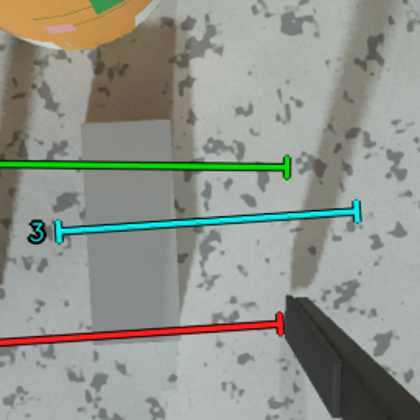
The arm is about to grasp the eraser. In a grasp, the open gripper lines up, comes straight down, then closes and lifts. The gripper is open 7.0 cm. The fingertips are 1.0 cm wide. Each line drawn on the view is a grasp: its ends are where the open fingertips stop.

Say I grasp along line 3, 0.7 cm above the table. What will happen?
It's held firmly, and lifts cleanly.
